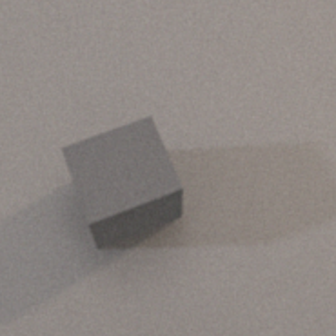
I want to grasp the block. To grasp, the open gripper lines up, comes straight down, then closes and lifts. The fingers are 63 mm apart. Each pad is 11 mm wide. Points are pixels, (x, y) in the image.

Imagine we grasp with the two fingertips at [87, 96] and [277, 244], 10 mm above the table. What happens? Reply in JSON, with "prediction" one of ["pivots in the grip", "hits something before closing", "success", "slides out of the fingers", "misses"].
{"prediction": "slides out of the fingers"}
